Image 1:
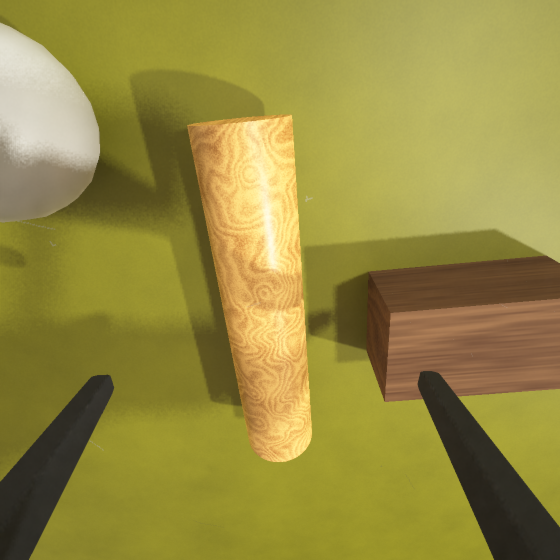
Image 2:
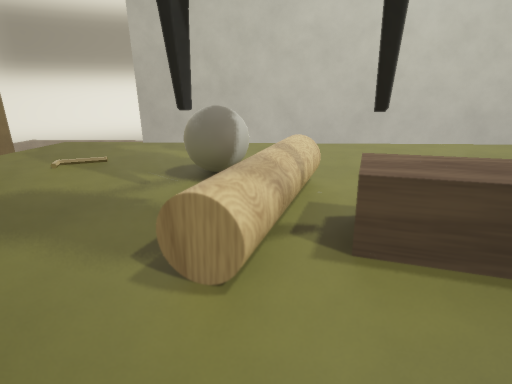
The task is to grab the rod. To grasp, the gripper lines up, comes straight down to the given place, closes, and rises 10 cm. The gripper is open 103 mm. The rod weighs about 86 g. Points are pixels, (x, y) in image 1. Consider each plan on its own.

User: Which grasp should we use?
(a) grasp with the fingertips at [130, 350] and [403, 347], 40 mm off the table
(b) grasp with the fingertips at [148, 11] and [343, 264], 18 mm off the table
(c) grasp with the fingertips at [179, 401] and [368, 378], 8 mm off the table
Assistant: (c)

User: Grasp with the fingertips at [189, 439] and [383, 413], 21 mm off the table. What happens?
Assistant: It's held firmly, and lifts cleanly.
